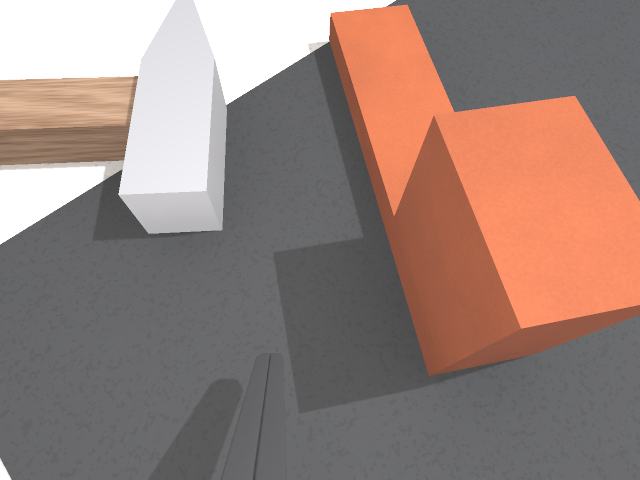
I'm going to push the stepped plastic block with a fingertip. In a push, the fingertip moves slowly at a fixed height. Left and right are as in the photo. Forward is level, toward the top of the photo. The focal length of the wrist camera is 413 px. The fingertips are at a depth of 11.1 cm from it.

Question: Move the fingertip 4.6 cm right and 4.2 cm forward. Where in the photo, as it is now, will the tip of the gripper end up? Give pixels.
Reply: (425, 222)

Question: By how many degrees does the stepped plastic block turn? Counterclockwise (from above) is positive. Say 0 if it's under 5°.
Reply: 0

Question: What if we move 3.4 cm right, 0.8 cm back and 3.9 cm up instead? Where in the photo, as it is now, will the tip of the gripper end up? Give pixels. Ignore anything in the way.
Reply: (442, 367)

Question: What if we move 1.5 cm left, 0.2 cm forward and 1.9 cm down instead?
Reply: (226, 363)

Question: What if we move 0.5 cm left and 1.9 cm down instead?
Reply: (260, 369)

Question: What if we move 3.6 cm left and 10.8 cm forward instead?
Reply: (189, 65)

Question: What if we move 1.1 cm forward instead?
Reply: (272, 318)

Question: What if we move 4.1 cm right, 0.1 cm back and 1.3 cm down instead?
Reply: (411, 370)
